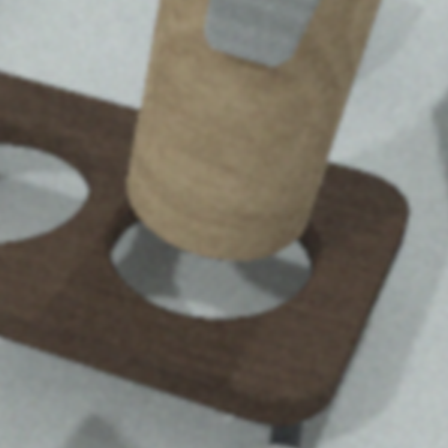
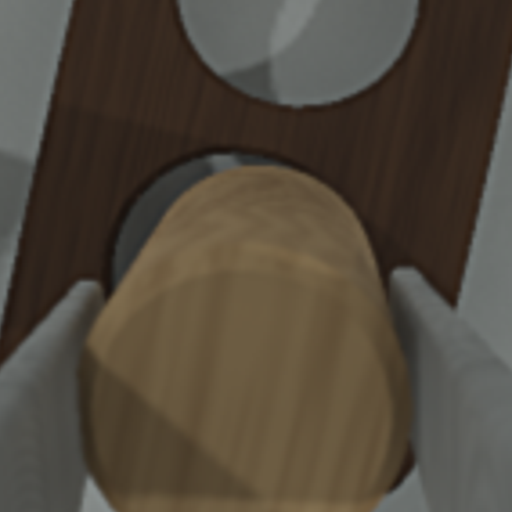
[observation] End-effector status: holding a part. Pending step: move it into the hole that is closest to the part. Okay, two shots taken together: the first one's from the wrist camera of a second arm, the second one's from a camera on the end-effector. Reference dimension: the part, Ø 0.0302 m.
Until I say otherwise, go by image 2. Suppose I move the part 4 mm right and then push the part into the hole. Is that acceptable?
Not yet. That move goes the wrong way. Tilt the part's tail end 7° toward the top of the picture, pivoting on its tip. Shift the part 4 mm left. Then guide it straight in.
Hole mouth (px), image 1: [213, 242]
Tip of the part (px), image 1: [216, 204]
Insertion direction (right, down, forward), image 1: [-0.04, 0.68, 0.73]
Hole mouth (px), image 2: [232, 276]
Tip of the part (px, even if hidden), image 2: [260, 276]
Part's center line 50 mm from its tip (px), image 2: [247, 369]
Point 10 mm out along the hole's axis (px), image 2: [231, 281]
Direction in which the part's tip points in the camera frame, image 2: [0.07, -0.21, 0.97]
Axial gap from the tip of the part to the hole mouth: 5 mm
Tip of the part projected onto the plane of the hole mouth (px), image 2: [260, 274]
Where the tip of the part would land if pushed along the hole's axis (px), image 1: [214, 228]
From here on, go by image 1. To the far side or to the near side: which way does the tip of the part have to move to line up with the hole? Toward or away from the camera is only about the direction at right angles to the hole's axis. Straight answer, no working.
Near side
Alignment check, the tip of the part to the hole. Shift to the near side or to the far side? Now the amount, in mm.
Near side, 4 mm
